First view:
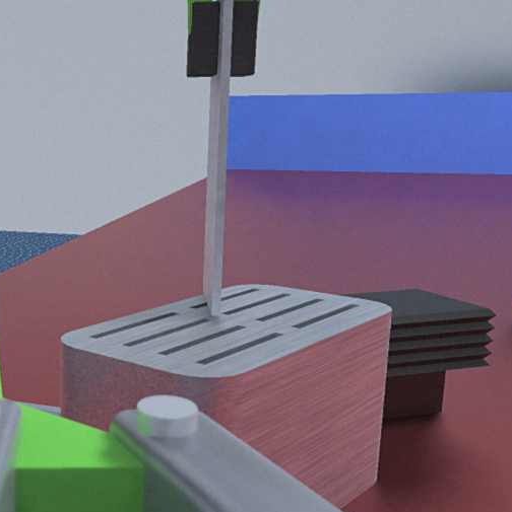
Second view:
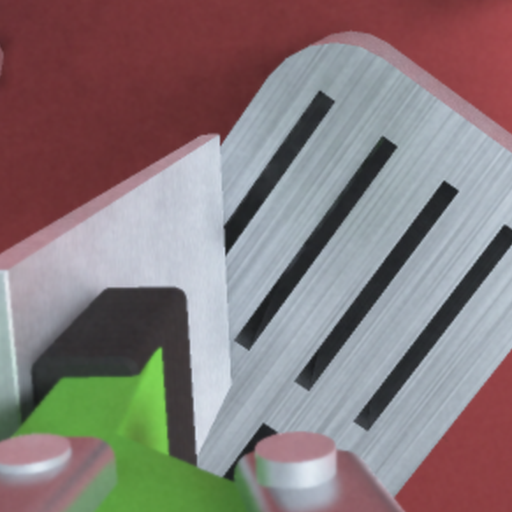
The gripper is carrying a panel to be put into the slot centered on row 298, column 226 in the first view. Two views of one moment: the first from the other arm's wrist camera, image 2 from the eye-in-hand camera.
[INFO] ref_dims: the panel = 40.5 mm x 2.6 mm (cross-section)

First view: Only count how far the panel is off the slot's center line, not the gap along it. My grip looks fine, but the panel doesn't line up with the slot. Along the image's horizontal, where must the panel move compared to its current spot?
To the right of it.
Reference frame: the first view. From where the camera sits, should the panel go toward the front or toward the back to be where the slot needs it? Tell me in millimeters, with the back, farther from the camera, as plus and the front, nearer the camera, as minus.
+10.0 mm
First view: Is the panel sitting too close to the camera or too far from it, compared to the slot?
Too close
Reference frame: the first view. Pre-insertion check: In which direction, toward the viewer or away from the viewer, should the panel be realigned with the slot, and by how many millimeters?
Away from the viewer, 10.0 mm
